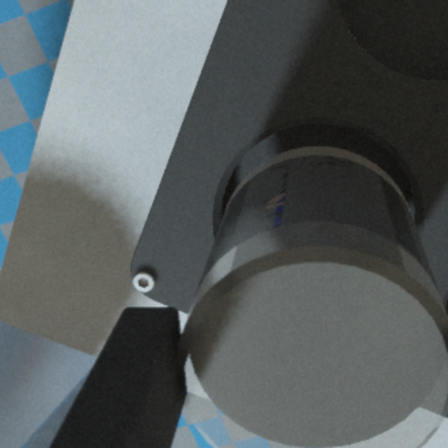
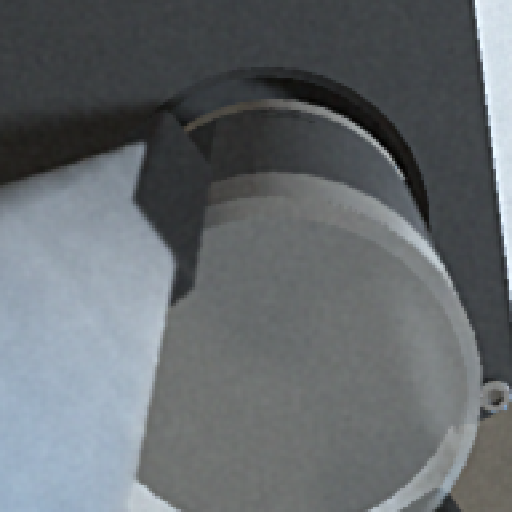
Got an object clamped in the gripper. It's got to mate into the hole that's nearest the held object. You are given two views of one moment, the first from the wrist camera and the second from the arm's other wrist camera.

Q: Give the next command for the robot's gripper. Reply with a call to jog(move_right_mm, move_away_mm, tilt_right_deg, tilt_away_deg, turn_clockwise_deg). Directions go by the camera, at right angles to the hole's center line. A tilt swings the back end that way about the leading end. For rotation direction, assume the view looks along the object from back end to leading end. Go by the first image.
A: jog(0.2, -0.7, 0, 0, 0)
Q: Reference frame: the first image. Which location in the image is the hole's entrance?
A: [318, 225]
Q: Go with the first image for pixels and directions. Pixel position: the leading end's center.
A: [317, 240]
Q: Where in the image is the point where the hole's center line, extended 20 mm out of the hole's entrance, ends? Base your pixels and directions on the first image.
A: [318, 253]
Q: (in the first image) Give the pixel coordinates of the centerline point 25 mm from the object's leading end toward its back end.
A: [317, 278]
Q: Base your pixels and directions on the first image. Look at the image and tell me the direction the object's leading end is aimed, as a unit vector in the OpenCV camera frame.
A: [0.00, -0.47, 0.88]
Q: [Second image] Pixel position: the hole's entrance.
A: [266, 231]
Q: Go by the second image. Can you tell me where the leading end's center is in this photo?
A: [270, 243]
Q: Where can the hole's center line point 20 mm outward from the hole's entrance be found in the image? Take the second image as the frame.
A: [266, 263]
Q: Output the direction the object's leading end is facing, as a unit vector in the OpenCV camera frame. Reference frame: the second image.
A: [0.03, -0.32, 0.95]
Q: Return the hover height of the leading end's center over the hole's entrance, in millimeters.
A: 9.1
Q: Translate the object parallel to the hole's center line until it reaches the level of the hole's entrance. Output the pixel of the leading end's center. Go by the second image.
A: [270, 229]
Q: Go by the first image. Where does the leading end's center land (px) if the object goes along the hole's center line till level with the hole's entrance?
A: [317, 228]
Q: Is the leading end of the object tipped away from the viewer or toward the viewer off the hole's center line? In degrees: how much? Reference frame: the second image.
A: 0°
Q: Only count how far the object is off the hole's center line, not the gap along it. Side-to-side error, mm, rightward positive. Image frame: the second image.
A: 0.7 mm
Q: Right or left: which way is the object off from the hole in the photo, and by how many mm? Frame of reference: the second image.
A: Right, 0.7 mm
